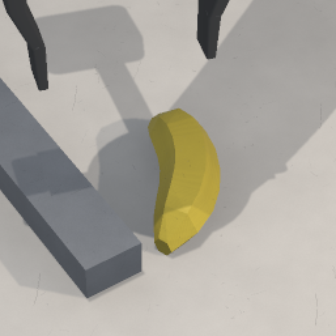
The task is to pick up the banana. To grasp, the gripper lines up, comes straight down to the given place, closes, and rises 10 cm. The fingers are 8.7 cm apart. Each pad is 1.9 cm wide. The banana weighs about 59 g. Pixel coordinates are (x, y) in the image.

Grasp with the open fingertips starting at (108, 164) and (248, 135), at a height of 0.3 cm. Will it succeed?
Yes
